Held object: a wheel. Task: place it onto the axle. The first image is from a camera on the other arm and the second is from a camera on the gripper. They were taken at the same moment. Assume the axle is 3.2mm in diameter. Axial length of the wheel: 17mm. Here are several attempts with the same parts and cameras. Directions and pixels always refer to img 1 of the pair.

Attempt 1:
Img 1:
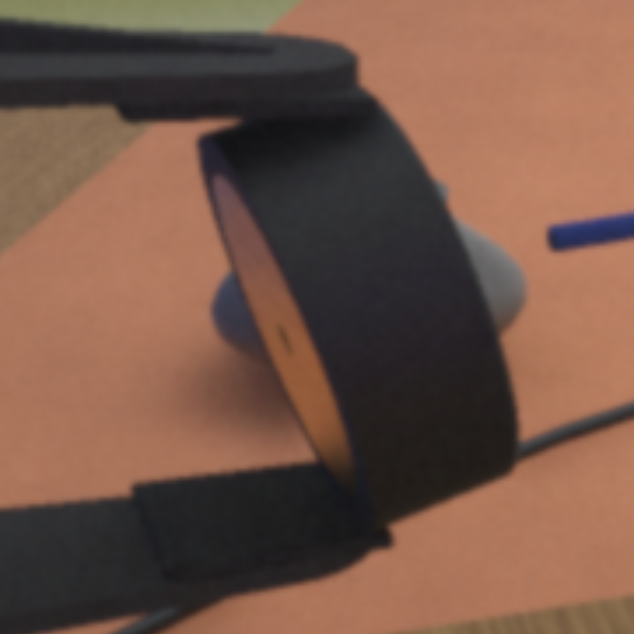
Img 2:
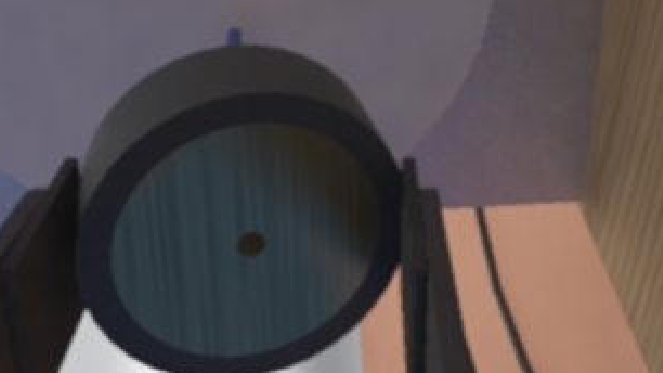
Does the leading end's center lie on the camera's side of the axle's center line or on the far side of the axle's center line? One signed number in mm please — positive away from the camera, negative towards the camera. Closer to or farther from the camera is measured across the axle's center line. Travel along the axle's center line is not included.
0.5
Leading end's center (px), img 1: [432, 285]
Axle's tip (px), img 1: [549, 239]

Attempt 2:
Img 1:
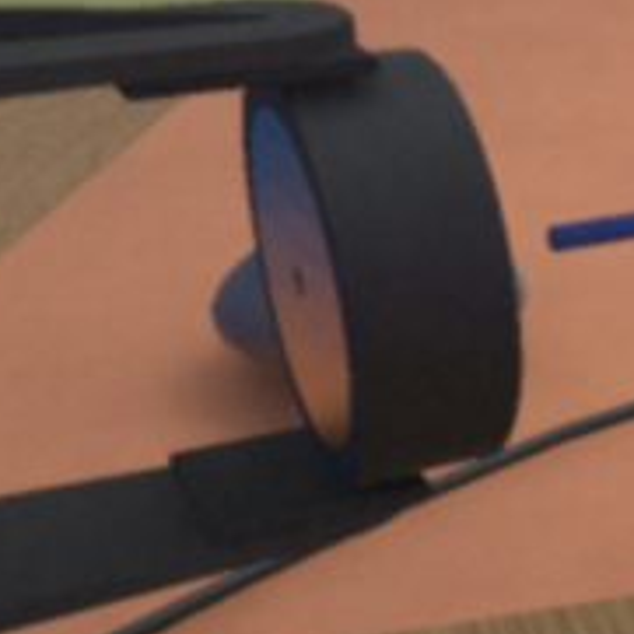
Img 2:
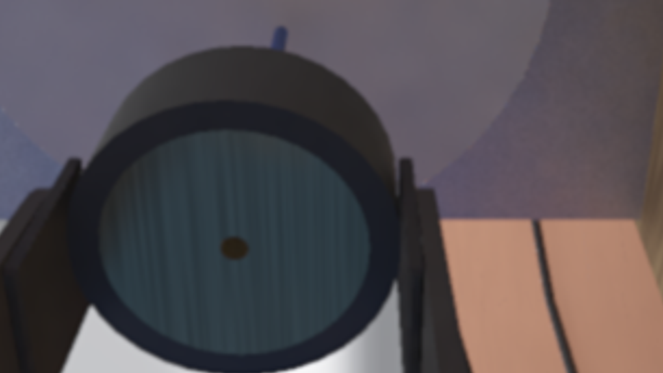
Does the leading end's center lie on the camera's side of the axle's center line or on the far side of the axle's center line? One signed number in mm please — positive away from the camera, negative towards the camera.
0.0
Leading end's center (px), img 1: [452, 255]
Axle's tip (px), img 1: [549, 239]

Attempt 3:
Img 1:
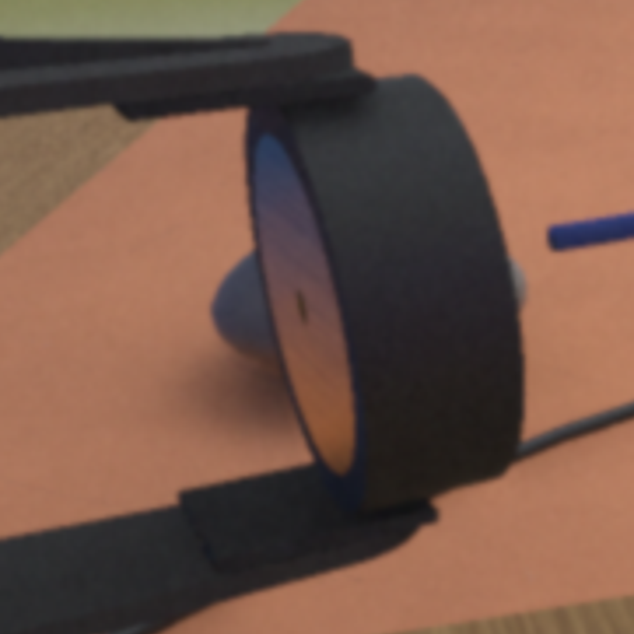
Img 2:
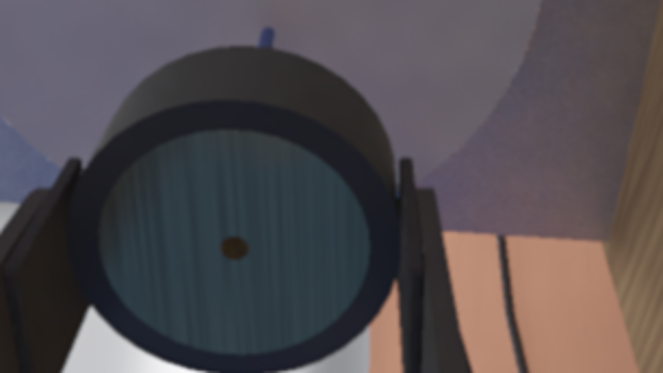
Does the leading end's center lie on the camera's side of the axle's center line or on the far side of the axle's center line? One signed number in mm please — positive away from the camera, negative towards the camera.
0.5
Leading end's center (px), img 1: [455, 280]
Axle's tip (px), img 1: [549, 239]

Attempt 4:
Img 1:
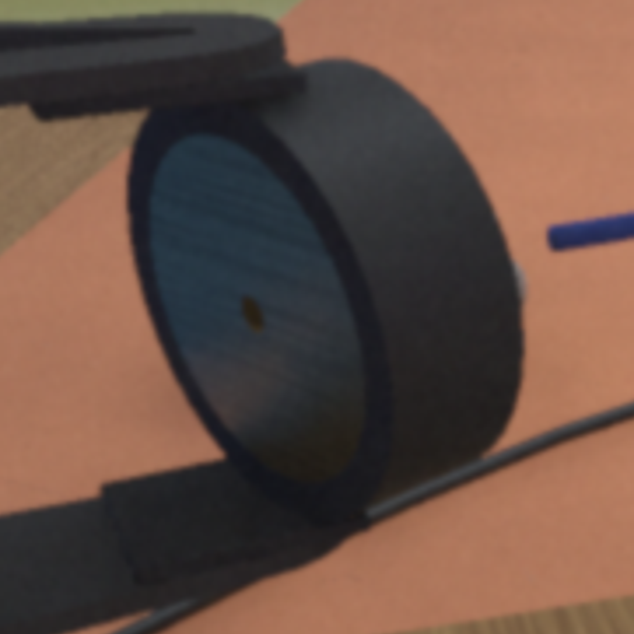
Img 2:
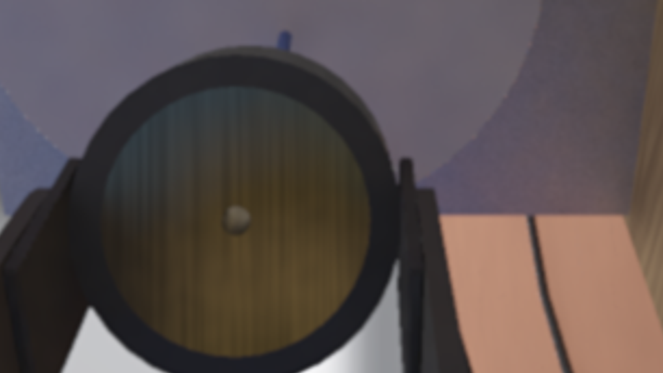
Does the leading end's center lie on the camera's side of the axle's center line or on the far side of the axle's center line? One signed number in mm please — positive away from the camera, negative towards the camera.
-1.9
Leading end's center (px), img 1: [390, 268]
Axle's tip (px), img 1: [549, 239]

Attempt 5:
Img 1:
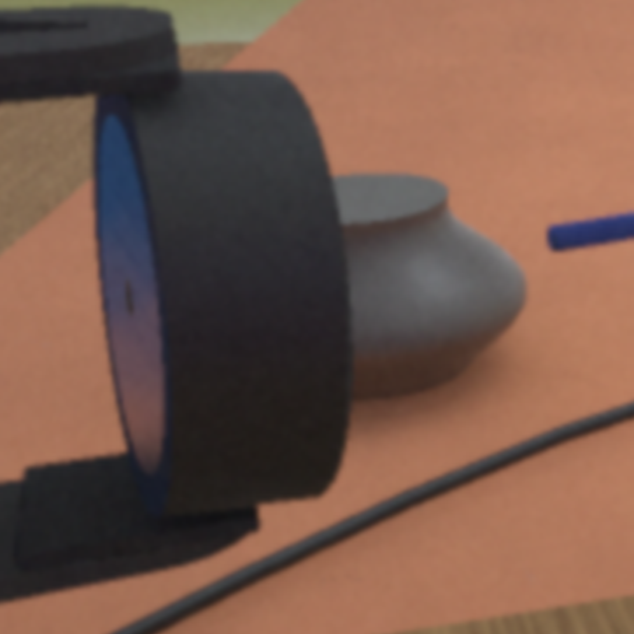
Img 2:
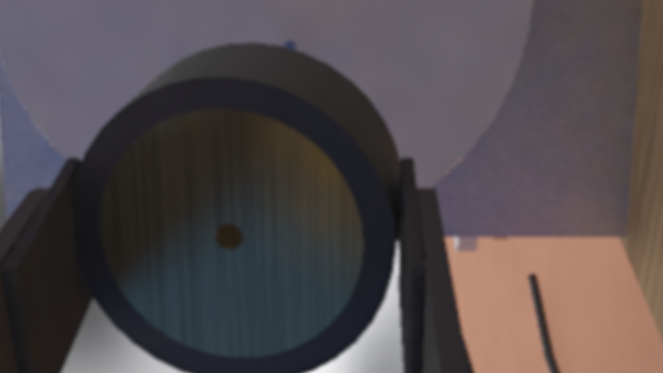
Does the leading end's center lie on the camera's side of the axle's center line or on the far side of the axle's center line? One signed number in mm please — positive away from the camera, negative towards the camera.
1.1
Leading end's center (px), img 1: [298, 288]
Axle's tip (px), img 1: [549, 239]
